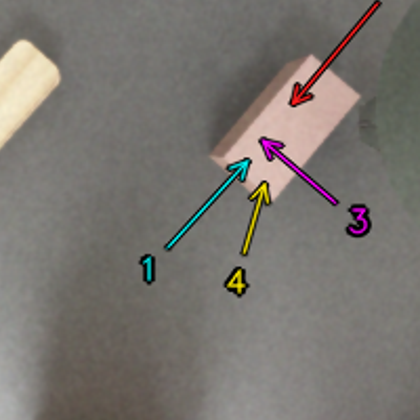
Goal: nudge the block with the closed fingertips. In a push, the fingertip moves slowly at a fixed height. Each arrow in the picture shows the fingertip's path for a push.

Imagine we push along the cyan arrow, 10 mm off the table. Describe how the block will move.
It slides along with almost no turn.
